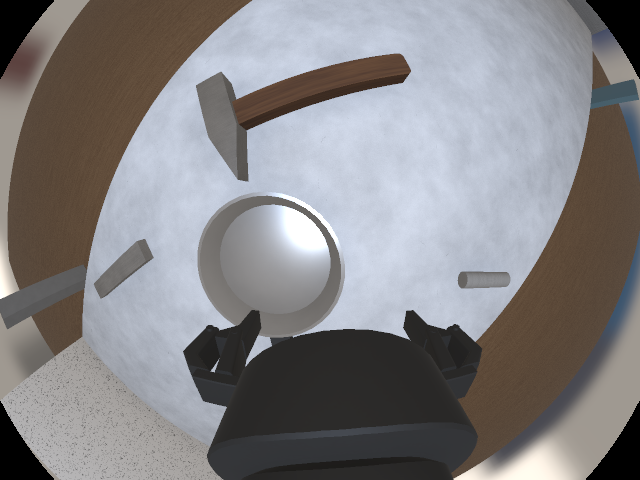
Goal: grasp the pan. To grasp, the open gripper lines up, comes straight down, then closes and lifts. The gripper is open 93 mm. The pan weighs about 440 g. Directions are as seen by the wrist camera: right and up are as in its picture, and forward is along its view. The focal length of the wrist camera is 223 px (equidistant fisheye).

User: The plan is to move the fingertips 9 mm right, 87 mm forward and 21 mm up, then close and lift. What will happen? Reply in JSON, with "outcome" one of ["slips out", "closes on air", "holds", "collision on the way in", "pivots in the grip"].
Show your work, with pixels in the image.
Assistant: Open fingertips: [291, 269] and [383, 270]
Their height above the table: 15 mm
Way in: clear.
The fingers overlap it by 19 mm from their tips.
Width at the pads: 9 mm
Once gripped, the pads press on it about 10° from head-on.
Weight: about 440 g
Center of mass: [272, 272], 68 mm horizontally from the middle of where it's gripped
That's more twist than the pads can resist.
Answer: {"outcome": "pivots in the grip"}

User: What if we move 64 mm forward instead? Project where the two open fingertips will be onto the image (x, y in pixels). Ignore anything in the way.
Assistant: [278, 295] and [379, 296]

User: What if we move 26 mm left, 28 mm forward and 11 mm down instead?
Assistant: [239, 318] and [358, 323]
